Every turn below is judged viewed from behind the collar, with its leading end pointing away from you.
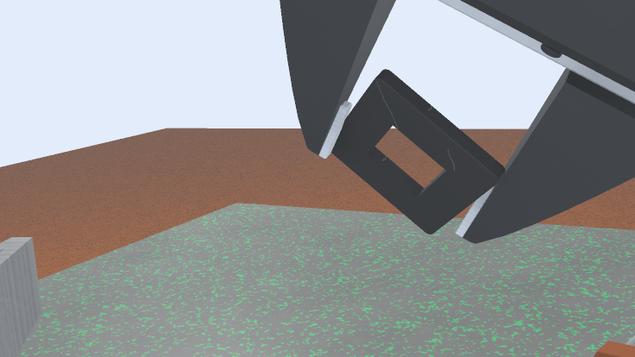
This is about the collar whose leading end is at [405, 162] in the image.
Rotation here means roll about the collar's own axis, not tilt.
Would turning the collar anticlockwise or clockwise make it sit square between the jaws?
Clockwise
